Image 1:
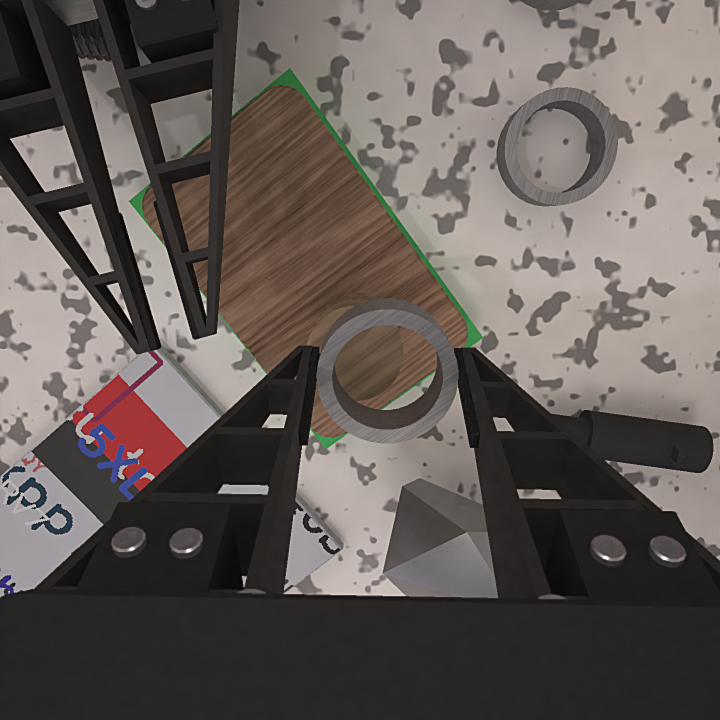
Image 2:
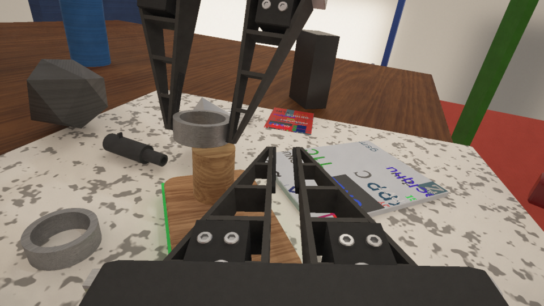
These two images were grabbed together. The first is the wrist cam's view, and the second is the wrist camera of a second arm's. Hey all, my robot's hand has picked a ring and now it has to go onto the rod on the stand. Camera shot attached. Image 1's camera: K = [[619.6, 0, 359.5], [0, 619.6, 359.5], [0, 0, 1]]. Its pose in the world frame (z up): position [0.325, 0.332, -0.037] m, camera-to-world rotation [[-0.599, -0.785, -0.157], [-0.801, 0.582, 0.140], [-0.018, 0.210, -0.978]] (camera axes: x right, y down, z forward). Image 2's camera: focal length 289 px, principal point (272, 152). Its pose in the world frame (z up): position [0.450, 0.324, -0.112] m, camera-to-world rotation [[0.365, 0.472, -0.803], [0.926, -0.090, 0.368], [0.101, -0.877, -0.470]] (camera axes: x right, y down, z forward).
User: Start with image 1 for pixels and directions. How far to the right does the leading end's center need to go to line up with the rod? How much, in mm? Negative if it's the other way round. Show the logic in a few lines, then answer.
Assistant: Leading end at (385, 362), rod at (354, 354)
Gap along the axis ≈ 3.8 mm
Pushed straight on, it lands at (385, 359)
Its miss has a component of 30.6 px to the right
Scale that way ≈ 3.93 px/mm
Offset = 30.6 / 3.93 = 7.8 mm
Answer: -7.8
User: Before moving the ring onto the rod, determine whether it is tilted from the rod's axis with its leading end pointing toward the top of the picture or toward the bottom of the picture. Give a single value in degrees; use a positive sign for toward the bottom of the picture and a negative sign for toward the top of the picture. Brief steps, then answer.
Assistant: Leading end at (385, 362)
10 mm back along its center line: (387, 375)
If it were straight, that would be at (386, 371)
The difference has a component of 4.0 px toward the bottom of the picture
At about 4.18 px/mm, that's 4.0 / 4.18 = 1.0 mm
Its tail end leans asin(1.0 / 10) = 6° that way, so its leading end points toward the top of the picture
Answer: -6
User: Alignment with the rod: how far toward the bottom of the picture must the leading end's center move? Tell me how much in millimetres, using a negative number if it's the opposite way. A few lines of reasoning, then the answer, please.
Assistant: Leading end at (385, 362), rod at (354, 354)
Gap along the axis ≈ 3.8 mm
Pushed straight on, it lands at (385, 359)
Its miss has a component of 4.8 px toward the bottom of the picture
Scale that way ≈ 3.85 px/mm
Offset = 4.8 / 3.85 = 1.2 mm
Answer: -1.2
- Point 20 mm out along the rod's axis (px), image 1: (352, 372)
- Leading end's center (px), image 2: (202, 137)
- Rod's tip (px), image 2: (213, 147)
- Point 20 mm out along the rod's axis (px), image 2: (214, 114)
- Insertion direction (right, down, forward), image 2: [-0.10, 0.88, 0.47]
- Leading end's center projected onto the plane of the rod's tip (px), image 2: (202, 143)
